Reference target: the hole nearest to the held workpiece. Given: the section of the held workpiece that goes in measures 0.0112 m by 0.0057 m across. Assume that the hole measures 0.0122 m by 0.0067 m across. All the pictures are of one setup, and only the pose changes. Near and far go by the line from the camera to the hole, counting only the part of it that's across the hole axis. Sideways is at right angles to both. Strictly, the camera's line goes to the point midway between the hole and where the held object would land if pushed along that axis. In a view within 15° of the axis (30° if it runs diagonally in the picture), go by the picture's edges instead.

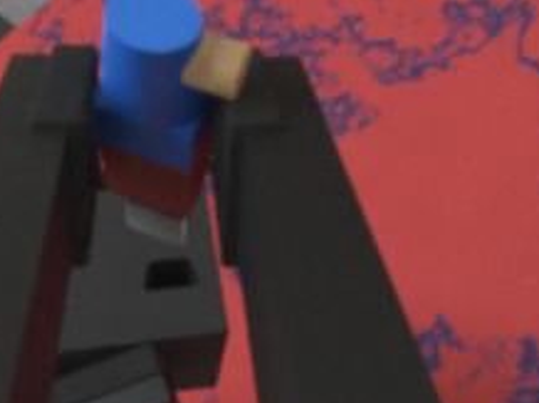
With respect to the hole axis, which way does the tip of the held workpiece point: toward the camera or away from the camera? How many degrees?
away, 4 degrees
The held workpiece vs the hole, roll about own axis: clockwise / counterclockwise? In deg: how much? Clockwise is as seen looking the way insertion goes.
clockwise, 29 degrees
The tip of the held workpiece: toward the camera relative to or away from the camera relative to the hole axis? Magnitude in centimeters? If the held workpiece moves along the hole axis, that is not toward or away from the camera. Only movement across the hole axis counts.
toward, 0.10 cm
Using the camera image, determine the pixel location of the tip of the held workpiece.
(160, 224)
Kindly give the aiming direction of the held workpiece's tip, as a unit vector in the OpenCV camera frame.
[-0.01, 0.52, 0.86]

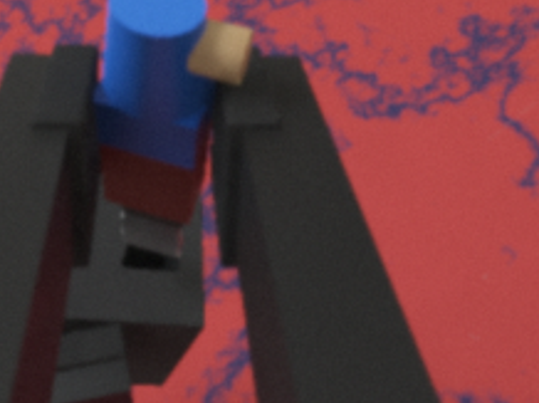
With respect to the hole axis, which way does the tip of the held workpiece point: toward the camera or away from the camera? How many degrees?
away, 4 degrees
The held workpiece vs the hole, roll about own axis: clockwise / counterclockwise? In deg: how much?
clockwise, 18 degrees
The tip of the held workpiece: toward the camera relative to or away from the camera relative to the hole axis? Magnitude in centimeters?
toward, 0.18 cm
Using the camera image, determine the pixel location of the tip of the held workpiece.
(155, 237)
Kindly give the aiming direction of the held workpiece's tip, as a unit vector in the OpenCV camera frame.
[-0.03, 0.57, 0.82]

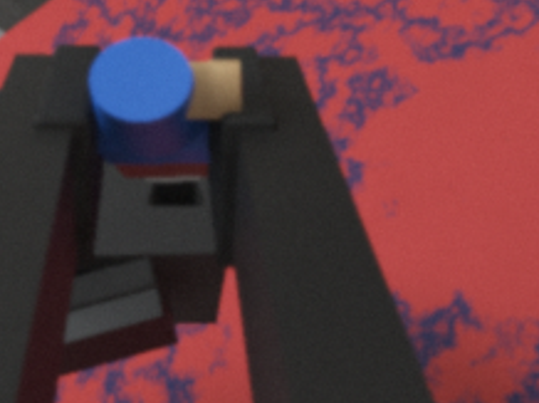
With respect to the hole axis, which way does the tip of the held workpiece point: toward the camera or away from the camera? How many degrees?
away, 20 degrees
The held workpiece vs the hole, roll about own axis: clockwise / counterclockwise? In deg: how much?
clockwise, 1 degree
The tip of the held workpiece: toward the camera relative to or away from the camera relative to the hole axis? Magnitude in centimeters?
toward, 0.25 cm
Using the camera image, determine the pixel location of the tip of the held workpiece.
(174, 167)
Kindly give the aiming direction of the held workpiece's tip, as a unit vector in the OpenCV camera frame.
[0.05, 0.25, 0.97]

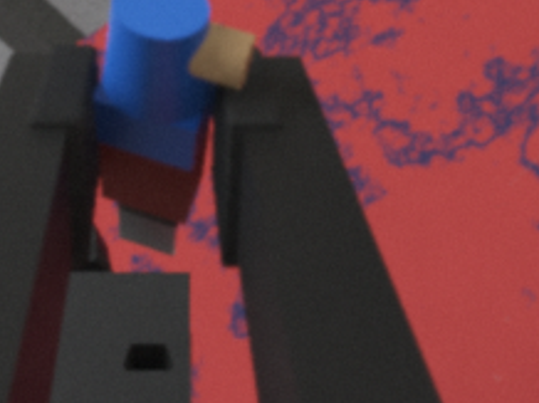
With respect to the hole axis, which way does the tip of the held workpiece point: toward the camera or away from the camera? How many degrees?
0 degrees
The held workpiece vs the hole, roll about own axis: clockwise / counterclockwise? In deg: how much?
clockwise, 19 degrees
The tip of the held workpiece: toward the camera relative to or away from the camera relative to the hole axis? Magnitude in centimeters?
away, 0.44 cm
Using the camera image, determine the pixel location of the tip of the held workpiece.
(150, 234)
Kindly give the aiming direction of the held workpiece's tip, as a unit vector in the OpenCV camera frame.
[-0.05, 0.56, 0.83]

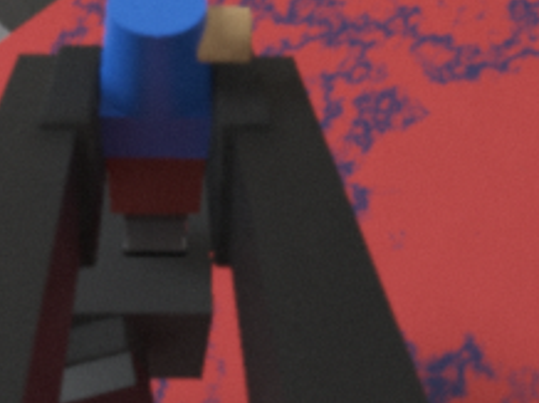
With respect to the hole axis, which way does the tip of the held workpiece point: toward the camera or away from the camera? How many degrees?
0 degrees
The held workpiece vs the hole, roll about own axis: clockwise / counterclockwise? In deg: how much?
0 degrees
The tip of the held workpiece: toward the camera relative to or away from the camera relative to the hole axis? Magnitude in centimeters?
0.00 cm
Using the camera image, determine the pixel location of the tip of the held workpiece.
(155, 237)
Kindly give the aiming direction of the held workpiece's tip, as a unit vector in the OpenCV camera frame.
[-0.03, 0.57, 0.82]

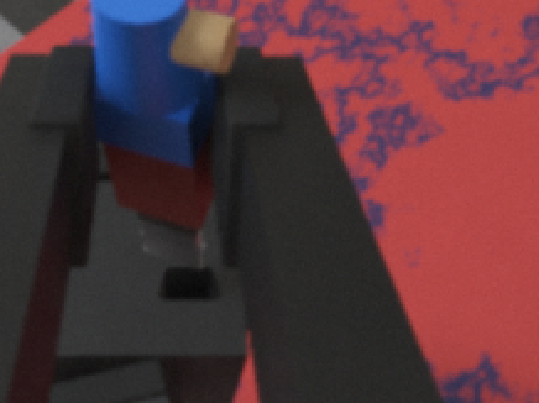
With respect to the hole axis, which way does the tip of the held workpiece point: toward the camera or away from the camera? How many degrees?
toward, 4 degrees
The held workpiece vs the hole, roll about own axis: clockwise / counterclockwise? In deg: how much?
clockwise, 21 degrees
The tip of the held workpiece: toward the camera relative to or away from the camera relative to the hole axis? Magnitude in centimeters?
away, 0.28 cm
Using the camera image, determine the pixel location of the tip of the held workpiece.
(177, 248)
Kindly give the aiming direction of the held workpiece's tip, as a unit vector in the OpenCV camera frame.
[0.07, 0.62, 0.78]
